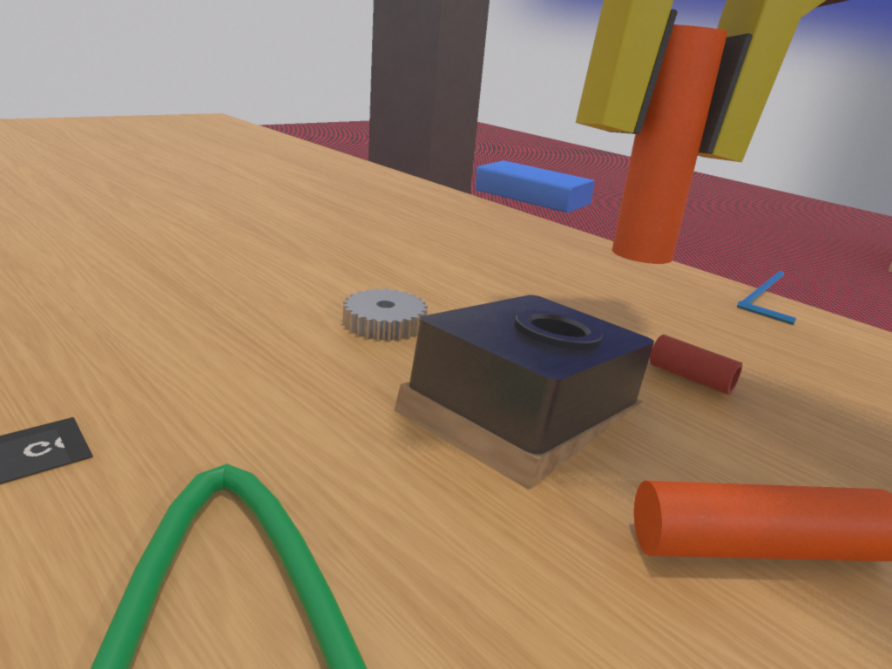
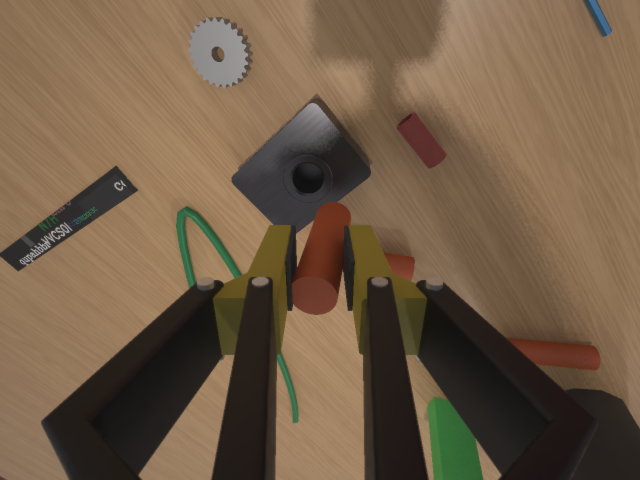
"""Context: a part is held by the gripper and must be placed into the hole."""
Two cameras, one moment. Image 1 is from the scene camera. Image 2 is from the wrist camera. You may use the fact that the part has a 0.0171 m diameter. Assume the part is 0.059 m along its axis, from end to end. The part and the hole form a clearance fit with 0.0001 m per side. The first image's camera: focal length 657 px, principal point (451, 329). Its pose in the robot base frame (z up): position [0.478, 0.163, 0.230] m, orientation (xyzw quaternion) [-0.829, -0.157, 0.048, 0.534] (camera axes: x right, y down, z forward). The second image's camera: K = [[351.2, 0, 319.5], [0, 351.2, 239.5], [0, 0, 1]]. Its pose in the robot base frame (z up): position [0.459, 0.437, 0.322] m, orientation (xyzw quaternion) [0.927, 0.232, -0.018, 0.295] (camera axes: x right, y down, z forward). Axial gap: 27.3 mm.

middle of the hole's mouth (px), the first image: (559, 324)
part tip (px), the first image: (641, 254)
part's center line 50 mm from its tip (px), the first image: (683, 67)
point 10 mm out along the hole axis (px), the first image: (566, 294)
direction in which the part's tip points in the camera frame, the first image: [-0.10, 0.92, 0.39]
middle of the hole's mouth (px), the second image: (307, 179)
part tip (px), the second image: (333, 217)
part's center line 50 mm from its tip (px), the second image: (317, 279)
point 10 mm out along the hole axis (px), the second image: (305, 185)
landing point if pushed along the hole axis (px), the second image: (335, 197)
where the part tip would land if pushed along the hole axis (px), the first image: (617, 342)
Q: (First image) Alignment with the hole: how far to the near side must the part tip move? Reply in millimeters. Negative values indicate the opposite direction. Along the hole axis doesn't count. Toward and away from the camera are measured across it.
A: -3
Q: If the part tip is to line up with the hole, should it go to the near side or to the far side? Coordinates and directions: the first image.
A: far side
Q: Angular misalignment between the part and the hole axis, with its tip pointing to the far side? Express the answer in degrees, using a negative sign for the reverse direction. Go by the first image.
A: 5
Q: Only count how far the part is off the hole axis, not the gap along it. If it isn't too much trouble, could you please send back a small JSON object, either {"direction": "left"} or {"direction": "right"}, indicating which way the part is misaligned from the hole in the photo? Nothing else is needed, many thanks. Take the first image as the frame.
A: {"direction": "right"}
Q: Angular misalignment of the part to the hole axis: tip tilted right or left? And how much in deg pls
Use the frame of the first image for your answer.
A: right, 3°
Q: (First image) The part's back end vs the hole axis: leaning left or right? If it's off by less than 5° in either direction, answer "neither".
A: neither
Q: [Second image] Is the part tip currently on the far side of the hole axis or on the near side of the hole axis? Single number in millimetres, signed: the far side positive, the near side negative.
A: 7
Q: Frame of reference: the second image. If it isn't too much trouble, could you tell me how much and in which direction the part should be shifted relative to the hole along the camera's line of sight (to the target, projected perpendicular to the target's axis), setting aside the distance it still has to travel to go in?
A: 7 mm toward the camera
